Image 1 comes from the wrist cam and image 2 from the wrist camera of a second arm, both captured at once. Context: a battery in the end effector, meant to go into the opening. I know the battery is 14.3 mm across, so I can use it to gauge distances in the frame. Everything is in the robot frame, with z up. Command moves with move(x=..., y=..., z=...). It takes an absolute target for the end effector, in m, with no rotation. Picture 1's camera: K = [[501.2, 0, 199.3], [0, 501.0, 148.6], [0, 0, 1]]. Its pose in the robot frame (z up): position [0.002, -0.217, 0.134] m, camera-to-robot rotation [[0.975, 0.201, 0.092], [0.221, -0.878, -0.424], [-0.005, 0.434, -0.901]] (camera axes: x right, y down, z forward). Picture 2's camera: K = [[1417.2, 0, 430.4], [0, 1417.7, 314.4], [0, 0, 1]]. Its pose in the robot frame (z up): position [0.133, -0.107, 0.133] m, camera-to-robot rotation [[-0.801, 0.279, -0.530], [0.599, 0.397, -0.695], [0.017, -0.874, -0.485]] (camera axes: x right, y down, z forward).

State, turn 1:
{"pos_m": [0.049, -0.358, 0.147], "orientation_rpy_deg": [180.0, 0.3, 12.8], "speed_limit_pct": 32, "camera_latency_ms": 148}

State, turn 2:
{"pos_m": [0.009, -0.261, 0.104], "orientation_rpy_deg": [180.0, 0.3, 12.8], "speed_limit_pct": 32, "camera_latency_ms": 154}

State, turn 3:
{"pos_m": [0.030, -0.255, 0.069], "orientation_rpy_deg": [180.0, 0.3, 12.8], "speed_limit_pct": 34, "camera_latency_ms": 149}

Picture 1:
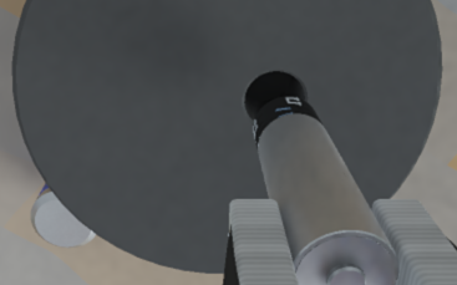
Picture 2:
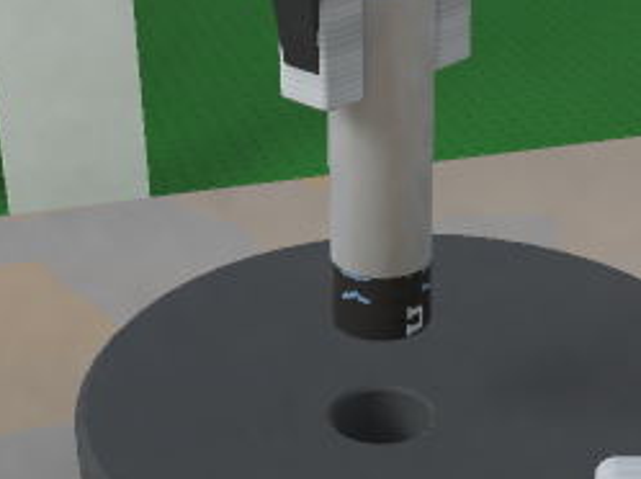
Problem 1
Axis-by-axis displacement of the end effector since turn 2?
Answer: [0.021, 0.006, -0.035]
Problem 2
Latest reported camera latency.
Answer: 149 ms
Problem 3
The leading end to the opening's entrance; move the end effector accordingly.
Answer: move(x=0.030, y=-0.255, z=0.052)
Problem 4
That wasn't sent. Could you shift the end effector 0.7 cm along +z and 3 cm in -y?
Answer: move(x=0.030, y=-0.285, z=0.076)
